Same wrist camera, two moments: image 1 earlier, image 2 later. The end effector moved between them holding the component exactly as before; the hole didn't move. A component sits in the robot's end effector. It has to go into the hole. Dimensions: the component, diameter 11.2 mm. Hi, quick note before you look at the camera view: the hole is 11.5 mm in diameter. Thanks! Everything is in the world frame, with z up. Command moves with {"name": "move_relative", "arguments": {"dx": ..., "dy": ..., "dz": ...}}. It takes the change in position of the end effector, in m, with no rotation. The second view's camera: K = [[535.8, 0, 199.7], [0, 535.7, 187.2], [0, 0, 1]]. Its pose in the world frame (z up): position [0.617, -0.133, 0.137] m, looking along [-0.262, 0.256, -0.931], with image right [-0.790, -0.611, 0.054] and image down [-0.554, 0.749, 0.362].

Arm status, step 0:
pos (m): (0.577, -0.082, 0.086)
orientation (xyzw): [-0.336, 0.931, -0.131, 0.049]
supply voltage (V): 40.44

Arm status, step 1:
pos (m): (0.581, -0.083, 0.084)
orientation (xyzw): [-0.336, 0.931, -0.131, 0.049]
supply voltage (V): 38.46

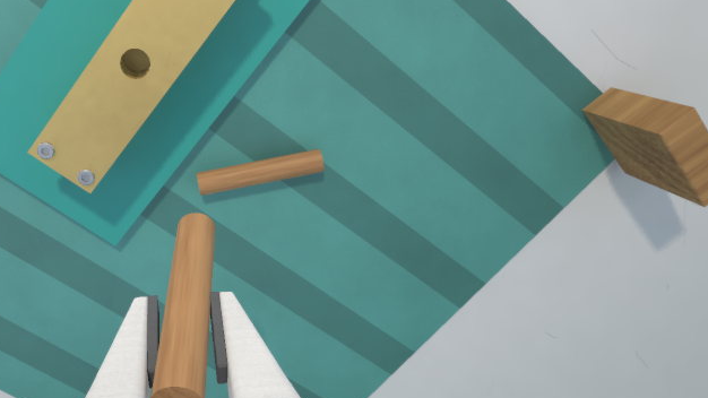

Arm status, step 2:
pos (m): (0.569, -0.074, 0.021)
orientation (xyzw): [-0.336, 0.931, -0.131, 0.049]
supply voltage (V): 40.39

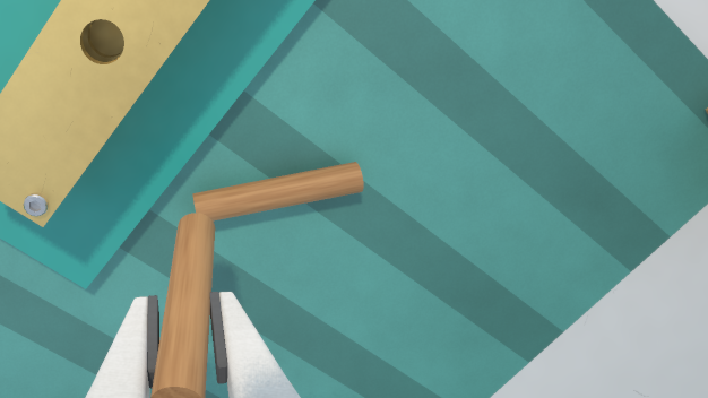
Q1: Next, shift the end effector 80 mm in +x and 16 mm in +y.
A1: {"name": "move_relative", "arguments": {"dx": 0.080, "dy": 0.016, "dz": 0.000}}
